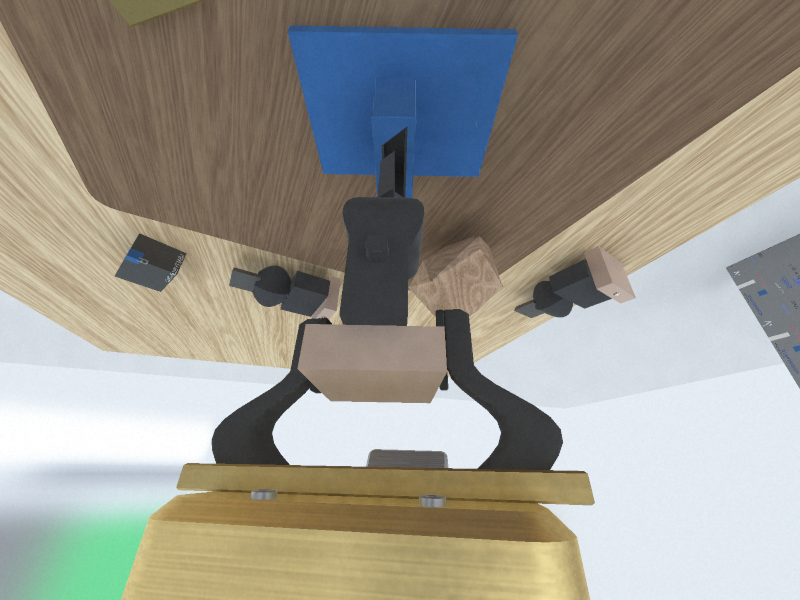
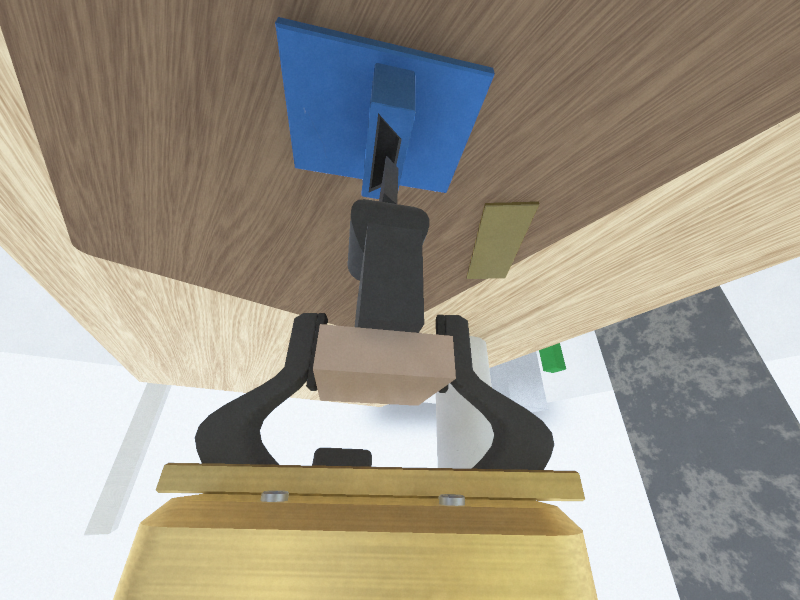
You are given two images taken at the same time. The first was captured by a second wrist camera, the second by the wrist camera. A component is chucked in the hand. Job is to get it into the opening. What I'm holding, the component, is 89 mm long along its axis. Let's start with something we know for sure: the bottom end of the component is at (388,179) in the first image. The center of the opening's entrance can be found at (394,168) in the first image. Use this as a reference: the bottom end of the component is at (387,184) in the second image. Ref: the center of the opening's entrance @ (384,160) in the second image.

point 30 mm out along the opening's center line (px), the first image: (392,217)
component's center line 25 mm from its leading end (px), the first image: (386,223)
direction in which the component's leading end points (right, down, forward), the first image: [0.02, -0.87, 0.48]
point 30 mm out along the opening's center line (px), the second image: (381,209)
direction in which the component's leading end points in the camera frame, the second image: [0.02, -0.88, 0.48]
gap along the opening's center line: 11.6 mm
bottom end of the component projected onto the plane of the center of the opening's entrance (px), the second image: (388,167)
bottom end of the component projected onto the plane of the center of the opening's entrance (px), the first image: (389,162)
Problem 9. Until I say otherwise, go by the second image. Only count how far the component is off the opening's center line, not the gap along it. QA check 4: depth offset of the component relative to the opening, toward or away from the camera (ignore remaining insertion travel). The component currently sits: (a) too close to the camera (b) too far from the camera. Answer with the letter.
b
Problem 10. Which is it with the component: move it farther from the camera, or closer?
Move it closer to the camera, 3.4 mm.
